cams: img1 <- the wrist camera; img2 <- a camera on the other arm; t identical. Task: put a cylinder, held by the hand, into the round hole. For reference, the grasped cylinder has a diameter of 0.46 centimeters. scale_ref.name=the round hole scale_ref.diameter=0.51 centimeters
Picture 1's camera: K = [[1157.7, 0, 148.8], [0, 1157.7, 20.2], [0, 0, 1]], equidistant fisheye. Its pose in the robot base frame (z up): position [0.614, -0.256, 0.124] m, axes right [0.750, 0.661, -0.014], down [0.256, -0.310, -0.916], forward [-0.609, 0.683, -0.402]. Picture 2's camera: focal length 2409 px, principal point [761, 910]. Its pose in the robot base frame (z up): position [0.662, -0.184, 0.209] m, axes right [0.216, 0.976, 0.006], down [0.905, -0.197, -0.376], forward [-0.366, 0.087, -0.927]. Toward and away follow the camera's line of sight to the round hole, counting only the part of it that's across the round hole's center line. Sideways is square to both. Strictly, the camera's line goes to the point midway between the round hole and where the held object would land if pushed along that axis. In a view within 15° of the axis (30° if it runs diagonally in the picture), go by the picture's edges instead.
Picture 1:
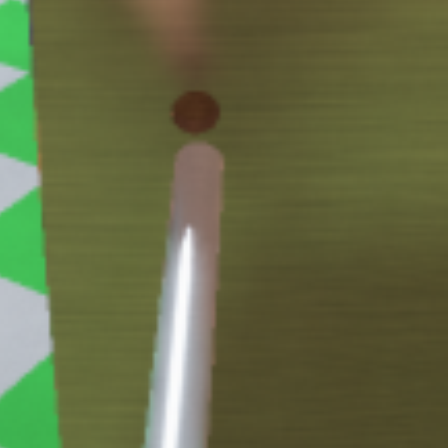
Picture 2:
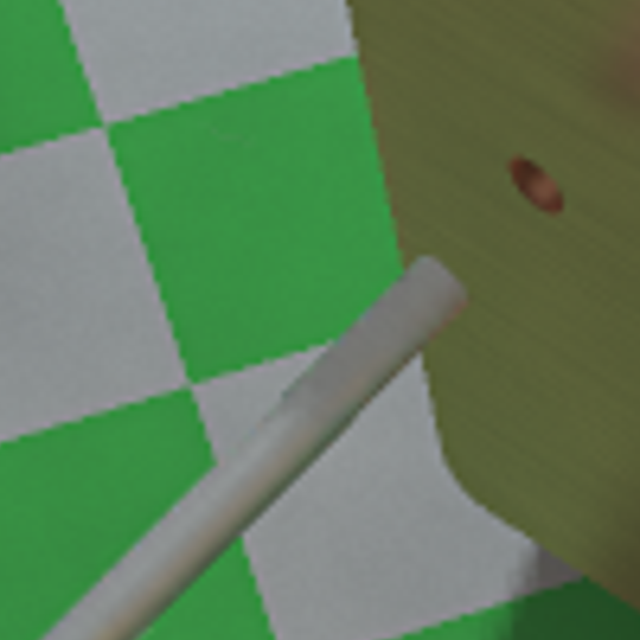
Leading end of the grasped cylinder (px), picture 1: [199, 162]
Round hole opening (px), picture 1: [195, 112]
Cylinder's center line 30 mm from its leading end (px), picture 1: [180, 398]
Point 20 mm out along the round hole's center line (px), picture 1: [203, 219]
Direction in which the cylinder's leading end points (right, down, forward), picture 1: [0.08, -0.50, 0.86]
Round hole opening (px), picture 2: [536, 186]
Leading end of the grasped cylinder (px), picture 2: [445, 279]
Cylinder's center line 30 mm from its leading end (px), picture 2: [149, 579]
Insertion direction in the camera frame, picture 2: [0.59, -0.75, 0.31]
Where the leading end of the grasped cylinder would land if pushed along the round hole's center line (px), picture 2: [536, 184]
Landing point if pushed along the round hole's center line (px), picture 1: [195, 110]
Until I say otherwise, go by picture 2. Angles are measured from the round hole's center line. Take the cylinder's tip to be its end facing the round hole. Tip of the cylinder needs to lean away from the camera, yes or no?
Yes
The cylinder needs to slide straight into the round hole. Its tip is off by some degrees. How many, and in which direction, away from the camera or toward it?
7.6 degrees, toward the camera.
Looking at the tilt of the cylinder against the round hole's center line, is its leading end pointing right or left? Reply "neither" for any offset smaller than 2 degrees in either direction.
neither
